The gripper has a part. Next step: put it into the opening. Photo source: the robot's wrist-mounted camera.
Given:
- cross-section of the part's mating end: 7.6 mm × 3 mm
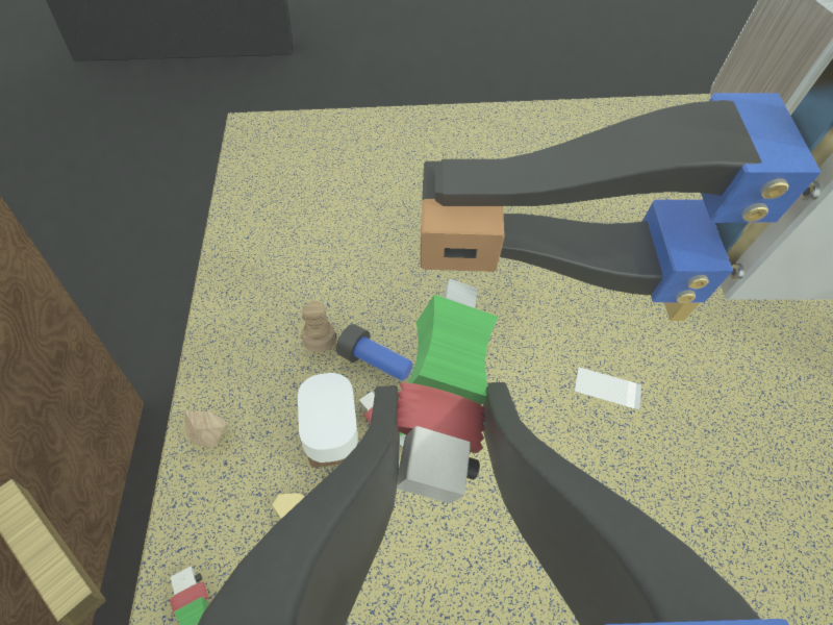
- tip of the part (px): (461, 286)
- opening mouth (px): (460, 253)
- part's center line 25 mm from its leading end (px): (447, 373)
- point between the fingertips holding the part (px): (440, 406)
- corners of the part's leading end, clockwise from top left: (449, 278), (477, 288), (472, 294), (445, 285)
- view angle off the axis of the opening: 53°
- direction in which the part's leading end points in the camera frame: [0.17, -0.81, 0.56]
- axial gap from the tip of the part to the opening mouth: 11.5 mm
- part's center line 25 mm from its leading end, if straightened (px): (461, 378)
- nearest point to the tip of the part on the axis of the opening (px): (460, 289)
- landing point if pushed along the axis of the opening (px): (461, 249)

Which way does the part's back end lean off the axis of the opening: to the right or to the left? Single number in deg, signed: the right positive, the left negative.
-7

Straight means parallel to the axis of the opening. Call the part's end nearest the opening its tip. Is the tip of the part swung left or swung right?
It's swung right.

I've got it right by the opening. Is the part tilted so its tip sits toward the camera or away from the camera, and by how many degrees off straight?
Tip away from the camera, 5°

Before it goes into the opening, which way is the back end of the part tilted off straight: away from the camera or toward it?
The back end is tilted 5° toward the camera.

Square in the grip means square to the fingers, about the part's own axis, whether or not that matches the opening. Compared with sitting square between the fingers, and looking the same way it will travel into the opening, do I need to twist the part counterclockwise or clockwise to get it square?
counterclockwise

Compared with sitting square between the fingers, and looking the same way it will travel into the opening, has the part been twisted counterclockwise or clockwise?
clockwise

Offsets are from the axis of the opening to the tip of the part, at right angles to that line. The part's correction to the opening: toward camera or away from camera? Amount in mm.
Away from camera, 1.4 mm.

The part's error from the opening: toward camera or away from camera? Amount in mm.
Toward camera, 1.4 mm.

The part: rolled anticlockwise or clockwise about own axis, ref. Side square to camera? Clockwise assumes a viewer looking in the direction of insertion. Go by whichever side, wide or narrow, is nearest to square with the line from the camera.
clockwise

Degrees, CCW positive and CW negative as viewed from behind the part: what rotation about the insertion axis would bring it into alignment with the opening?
18°

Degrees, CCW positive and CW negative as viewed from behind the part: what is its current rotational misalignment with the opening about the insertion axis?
-18°
